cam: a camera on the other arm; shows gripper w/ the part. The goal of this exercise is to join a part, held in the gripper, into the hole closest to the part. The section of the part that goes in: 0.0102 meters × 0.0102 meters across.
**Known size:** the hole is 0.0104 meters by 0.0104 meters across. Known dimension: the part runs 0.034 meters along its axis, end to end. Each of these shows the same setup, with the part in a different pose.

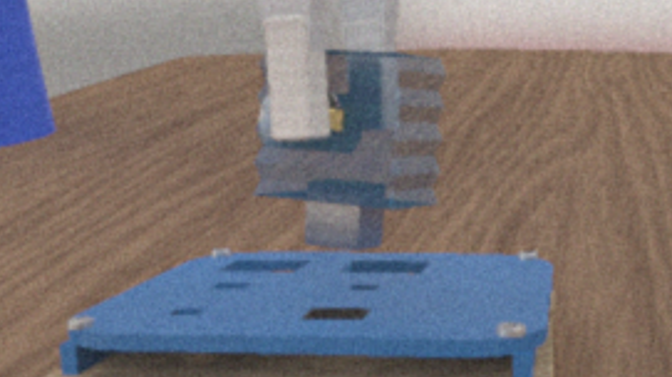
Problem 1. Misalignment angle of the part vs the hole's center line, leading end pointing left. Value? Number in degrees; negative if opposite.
5
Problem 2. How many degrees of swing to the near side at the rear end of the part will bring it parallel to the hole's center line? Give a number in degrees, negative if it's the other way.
0
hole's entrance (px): (336, 313)
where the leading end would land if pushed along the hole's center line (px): (344, 305)

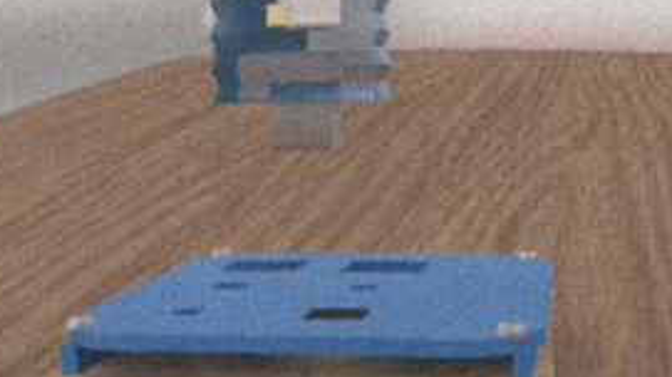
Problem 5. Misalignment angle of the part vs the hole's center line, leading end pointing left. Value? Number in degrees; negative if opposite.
0
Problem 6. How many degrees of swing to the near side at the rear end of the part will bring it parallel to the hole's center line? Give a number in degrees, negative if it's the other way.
-1
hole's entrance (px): (336, 313)
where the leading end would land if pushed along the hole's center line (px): (311, 313)

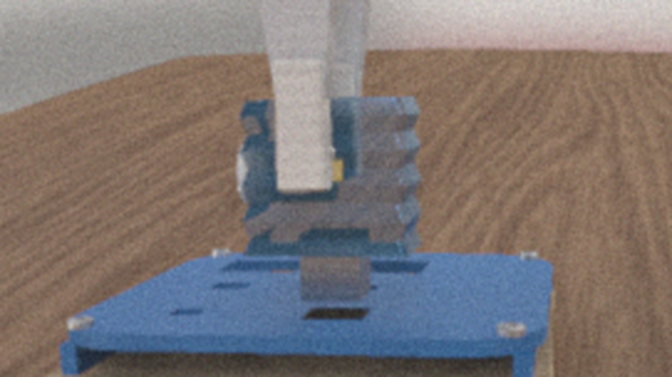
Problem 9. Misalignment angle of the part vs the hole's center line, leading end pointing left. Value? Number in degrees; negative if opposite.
0
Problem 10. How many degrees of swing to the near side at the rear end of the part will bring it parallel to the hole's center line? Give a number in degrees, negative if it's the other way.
0
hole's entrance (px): (336, 313)
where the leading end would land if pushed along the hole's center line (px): (336, 313)
